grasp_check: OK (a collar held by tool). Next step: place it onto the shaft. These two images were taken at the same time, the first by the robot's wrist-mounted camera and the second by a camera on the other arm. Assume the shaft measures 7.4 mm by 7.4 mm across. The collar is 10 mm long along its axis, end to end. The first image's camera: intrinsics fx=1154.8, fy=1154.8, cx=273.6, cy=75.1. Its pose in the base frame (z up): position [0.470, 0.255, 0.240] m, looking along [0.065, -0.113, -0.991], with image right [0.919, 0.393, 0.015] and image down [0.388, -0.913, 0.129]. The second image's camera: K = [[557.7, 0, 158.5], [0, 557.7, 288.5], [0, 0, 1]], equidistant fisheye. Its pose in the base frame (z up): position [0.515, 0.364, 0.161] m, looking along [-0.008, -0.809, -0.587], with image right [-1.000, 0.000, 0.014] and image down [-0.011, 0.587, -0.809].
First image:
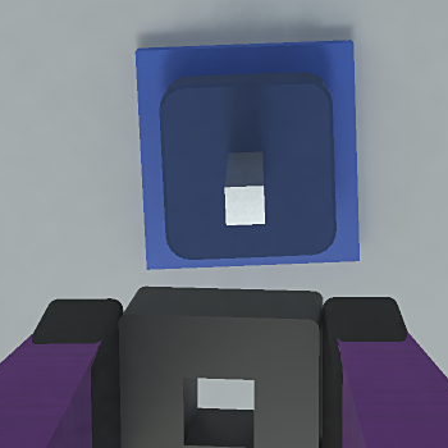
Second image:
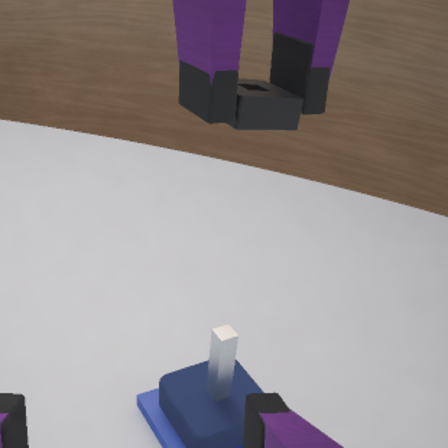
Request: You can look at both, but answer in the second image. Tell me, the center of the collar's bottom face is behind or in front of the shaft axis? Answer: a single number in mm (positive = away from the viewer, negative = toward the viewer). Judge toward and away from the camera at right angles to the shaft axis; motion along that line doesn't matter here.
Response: +1.1
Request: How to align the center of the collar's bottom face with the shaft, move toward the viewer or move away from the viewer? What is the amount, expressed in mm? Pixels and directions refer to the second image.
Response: 1.1 mm toward
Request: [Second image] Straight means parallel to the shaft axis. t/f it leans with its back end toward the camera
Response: false
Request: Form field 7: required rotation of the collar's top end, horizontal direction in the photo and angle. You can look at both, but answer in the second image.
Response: Left, 5°
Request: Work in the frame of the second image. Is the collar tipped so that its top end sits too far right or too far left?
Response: right
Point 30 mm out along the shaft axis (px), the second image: [232, 265]
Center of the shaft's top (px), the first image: [244, 205]
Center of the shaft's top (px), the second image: [225, 332]
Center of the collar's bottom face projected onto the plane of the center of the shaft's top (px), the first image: [239, 209]
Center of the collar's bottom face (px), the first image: [230, 377]
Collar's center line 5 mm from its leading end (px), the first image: [224, 394]
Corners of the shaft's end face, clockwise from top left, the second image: [211, 329], [228, 324], [238, 335], [221, 340]
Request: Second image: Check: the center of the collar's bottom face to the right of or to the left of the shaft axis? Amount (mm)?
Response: 0.4 mm right
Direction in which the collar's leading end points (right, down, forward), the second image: [-0.11, 0.83, 0.54]
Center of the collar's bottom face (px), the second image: [247, 118]
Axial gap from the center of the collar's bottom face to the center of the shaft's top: 82.3 mm
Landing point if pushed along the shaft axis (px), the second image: [226, 330]
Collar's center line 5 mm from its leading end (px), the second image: [250, 102]
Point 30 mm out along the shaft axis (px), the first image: [243, 249]
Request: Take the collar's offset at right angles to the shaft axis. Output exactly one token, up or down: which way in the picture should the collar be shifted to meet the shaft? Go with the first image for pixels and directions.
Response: up
